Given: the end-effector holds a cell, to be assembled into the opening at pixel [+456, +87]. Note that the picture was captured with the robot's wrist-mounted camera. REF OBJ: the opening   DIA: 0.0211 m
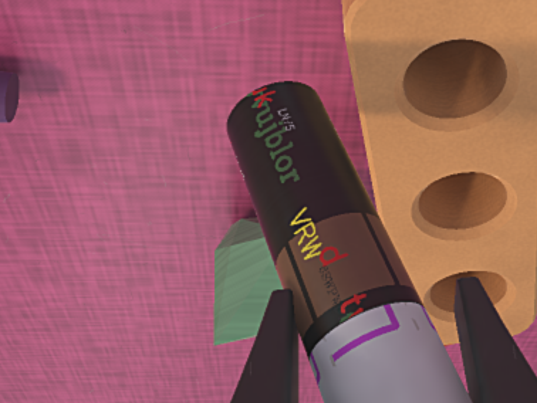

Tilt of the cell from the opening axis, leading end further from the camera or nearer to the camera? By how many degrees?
nearer, 8 degrees
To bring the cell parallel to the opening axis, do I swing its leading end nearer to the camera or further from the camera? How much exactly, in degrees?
further, 8 degrees
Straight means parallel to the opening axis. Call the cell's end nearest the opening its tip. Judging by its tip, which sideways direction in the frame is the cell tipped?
Left
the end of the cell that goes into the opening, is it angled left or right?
left
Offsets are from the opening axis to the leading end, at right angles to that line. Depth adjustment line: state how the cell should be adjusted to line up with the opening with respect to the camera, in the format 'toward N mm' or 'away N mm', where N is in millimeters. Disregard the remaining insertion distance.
away 6.9 mm
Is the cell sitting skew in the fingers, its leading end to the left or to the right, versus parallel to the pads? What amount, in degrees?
left, 19 degrees
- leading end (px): (273, 115)
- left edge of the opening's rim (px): (404, 92)
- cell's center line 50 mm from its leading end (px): (381, 367)
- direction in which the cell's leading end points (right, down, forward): [-0.35, -0.67, 0.65]
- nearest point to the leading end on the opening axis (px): (465, 123)
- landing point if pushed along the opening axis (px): (275, 79)
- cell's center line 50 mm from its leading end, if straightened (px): (262, 374)
